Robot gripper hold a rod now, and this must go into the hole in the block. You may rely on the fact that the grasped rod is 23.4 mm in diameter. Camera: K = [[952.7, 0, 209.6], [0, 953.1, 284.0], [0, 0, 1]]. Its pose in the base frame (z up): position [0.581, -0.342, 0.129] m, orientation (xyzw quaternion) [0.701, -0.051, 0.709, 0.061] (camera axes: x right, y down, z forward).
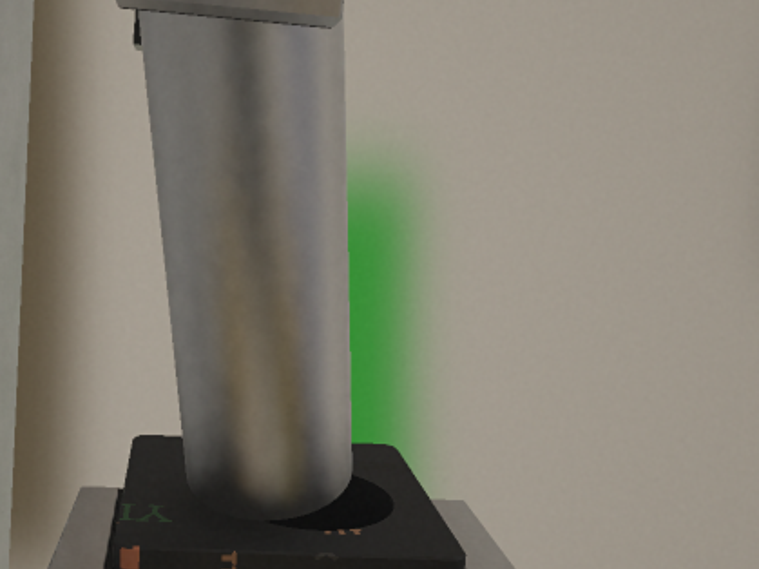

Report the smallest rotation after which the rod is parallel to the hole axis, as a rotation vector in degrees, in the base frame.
[7, 0, -15]
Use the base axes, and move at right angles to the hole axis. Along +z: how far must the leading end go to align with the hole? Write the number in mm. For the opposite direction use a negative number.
+6
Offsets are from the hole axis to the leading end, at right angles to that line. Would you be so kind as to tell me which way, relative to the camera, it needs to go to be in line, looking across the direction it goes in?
Away from the camera
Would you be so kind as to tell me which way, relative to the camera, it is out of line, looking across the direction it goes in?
Toward the camera
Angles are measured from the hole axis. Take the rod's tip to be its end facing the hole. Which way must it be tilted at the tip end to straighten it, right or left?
left
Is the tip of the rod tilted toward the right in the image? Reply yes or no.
yes
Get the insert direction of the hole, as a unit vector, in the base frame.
[0.00, -1.00, -0.03]
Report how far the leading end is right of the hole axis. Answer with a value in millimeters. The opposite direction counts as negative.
-6
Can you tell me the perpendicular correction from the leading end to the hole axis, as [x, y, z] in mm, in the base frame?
[1.9, -0.2, 6.2]
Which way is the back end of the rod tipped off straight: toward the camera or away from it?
The back end is tipped toward the camera.
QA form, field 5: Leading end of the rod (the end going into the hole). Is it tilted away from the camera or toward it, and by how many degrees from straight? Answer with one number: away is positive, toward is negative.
16°
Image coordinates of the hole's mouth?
(308, 495)
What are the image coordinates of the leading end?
(268, 468)
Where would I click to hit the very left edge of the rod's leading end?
(187, 467)
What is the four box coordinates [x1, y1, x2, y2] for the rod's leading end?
[187, 423, 351, 520]
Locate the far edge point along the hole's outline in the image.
(308, 467)
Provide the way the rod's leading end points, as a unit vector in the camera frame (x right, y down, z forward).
[0.08, 0.91, 0.41]
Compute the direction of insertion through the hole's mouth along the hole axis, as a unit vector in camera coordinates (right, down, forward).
[-0.05, 0.99, 0.16]
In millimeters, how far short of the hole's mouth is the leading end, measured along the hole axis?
5 mm
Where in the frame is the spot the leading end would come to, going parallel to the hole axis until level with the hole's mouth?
(266, 498)
